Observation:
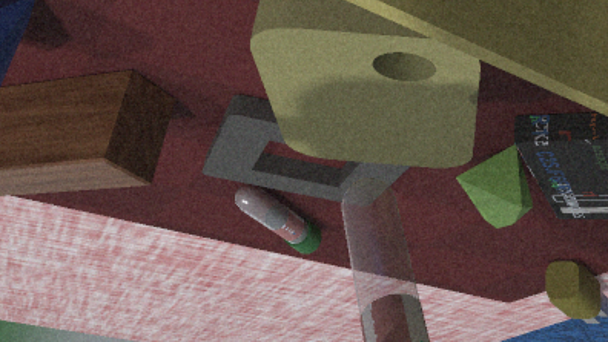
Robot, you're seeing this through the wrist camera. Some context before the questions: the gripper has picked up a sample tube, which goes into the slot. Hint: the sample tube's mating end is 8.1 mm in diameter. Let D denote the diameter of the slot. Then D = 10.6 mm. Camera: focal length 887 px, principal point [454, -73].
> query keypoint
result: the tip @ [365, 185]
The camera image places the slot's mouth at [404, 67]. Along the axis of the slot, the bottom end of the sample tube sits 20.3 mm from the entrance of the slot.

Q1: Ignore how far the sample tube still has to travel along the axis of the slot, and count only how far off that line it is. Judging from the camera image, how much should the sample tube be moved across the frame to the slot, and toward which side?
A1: 4 mm toward the right

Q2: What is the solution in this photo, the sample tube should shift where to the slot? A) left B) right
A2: B

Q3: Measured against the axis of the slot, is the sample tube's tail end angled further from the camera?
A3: No

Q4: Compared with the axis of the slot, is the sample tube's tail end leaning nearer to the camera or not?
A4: Yes

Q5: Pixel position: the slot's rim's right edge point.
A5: [435, 71]

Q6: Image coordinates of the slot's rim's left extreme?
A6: [372, 63]

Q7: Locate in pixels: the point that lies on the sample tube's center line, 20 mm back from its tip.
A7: [388, 299]

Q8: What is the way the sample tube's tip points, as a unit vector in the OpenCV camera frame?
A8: [-0.24, -0.53, 0.81]

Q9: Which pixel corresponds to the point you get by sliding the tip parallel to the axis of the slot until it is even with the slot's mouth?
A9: [381, 65]

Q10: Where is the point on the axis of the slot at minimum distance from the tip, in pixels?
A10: [389, 187]
